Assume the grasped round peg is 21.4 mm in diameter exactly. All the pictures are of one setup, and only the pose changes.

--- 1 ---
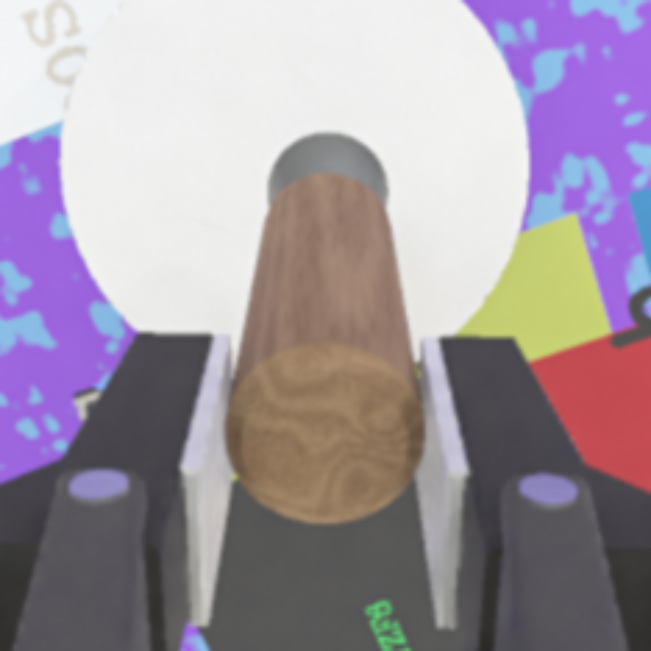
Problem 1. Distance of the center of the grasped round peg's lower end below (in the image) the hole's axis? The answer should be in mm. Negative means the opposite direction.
0.0
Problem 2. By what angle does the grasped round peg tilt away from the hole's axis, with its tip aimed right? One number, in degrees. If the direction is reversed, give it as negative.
0
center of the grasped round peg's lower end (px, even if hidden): (327, 234)
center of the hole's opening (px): (327, 193)
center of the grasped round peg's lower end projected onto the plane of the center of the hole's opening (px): (327, 193)
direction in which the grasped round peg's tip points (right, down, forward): [-0.01, -0.42, 0.91]
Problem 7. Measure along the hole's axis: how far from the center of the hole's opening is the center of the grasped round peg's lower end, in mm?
Unclear from nearly end-on: probably 18 to 41 mm. A look from the side would settle it.

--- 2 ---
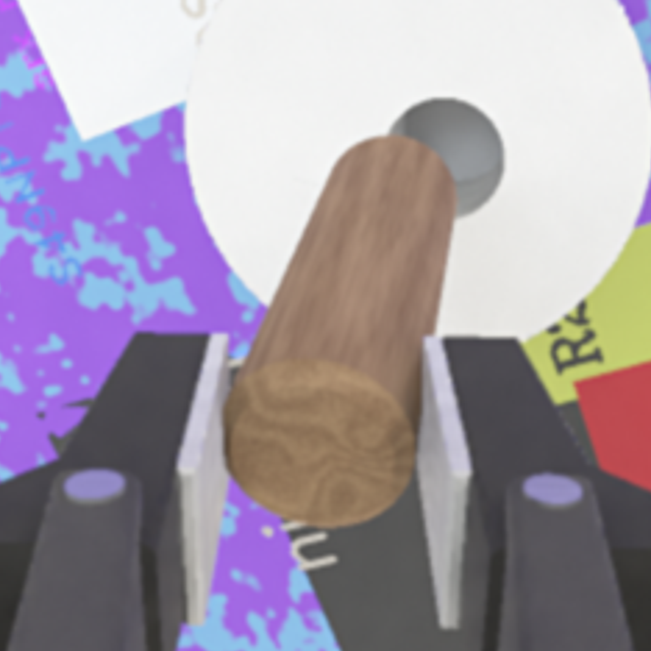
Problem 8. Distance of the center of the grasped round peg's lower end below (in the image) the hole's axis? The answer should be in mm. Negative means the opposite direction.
-0.4
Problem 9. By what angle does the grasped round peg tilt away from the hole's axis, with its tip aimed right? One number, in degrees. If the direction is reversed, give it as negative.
-2
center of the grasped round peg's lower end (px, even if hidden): (391, 195)
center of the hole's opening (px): (442, 160)
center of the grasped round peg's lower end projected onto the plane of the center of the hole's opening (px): (414, 156)
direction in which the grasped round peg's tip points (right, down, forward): [0.15, -0.51, 0.85]
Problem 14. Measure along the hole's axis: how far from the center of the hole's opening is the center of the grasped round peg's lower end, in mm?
Unclear from nearly end-on: probably 21 to 43 mm. A look from the side would settle it.

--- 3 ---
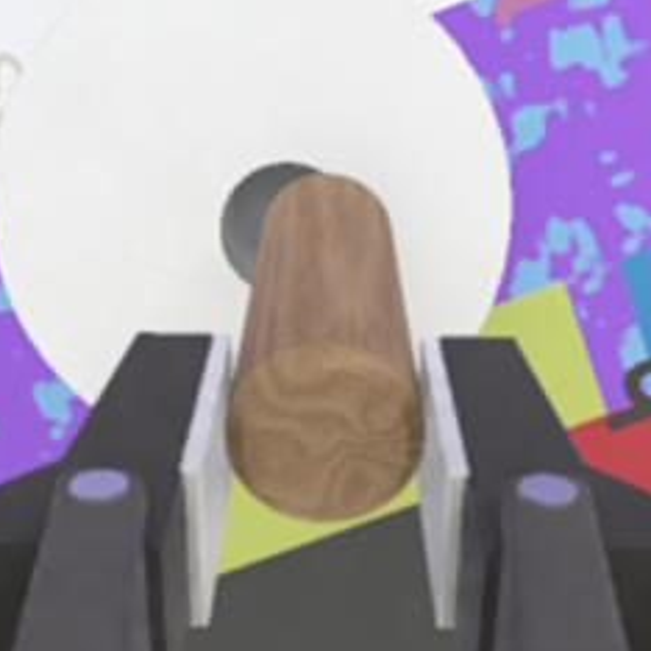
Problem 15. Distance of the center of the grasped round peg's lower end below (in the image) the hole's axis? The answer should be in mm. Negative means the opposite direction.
0.2
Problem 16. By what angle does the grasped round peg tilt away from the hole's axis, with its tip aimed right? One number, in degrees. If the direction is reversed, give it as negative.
1
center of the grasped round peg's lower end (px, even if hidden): (327, 234)
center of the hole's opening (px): (287, 231)
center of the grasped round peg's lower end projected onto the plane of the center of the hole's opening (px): (327, 231)
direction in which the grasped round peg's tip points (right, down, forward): [-0.01, -0.42, 0.91]
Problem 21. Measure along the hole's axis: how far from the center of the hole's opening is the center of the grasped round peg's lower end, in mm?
Unclear from nearly end-on: probably 0 to 15 mm. A look from the side would settle it.

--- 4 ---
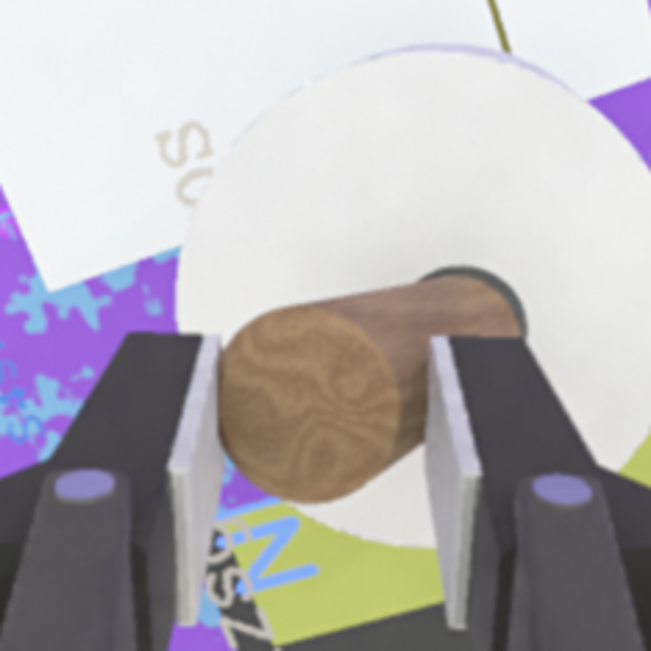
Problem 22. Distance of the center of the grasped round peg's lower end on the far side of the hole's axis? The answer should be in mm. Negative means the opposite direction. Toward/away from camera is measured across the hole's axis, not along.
0.5
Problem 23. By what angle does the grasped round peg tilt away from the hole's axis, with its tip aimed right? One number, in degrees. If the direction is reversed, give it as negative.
12
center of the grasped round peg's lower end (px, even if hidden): (458, 339)
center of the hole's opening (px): (460, 331)
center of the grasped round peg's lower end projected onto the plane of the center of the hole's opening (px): (458, 333)
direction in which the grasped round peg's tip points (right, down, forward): [0.32, -0.14, 0.94]
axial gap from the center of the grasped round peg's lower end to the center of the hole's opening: 3.6 mm

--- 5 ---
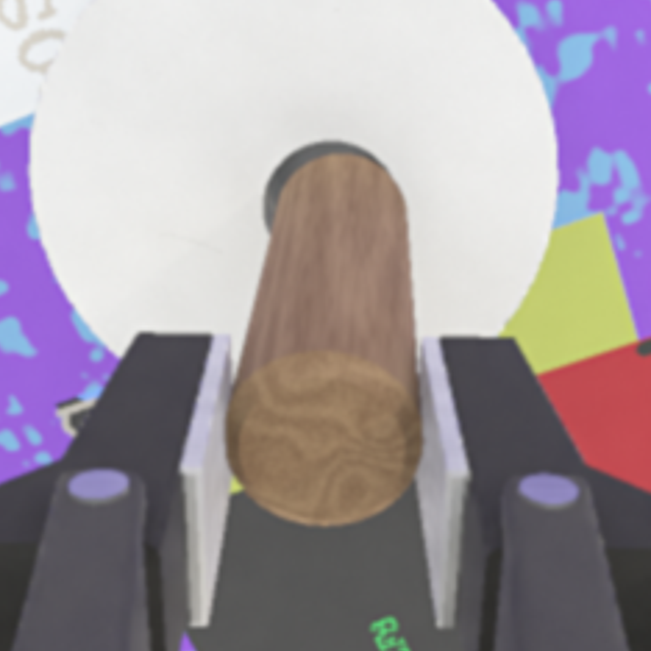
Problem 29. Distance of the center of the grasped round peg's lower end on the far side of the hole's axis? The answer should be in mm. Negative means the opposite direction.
0.2
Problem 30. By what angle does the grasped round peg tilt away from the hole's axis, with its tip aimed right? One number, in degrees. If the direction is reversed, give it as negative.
2
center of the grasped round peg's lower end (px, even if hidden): (342, 214)
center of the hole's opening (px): (331, 208)
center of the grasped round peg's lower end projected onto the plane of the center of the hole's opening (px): (342, 209)
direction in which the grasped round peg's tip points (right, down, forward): [0.03, -0.47, 0.88]
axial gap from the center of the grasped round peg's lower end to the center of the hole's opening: 2.8 mm

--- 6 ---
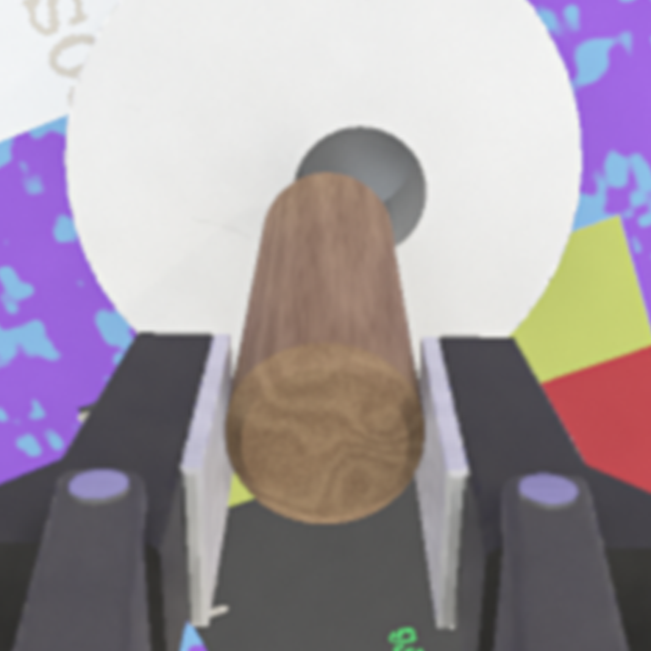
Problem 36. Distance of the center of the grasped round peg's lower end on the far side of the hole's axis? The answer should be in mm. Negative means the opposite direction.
4.6
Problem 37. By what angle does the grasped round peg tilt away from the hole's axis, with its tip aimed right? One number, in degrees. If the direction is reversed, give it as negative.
0
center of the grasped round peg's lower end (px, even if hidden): (327, 233)
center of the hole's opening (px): (359, 193)
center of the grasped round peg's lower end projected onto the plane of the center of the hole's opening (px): (327, 221)
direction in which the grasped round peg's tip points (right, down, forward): [-0.01, -0.42, 0.91]
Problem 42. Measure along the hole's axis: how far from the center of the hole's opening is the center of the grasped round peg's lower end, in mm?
Unclear from nearly end-on: probably 0 to 21 mm. A look from the side would settle it.

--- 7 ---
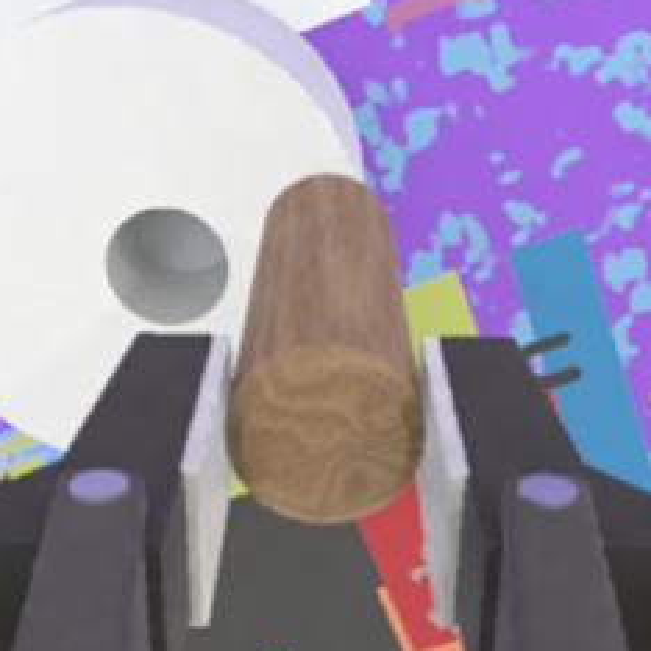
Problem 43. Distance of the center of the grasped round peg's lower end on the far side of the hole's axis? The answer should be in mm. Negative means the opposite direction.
-18.7
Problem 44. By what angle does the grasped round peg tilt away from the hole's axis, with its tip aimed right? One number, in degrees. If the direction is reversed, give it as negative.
0
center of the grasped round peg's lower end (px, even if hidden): (327, 234)
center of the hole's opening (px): (167, 267)
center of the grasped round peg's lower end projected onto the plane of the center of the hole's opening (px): (327, 205)
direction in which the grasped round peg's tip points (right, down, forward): [-0.01, -0.42, 0.91]
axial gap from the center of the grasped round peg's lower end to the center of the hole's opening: 17.5 mm
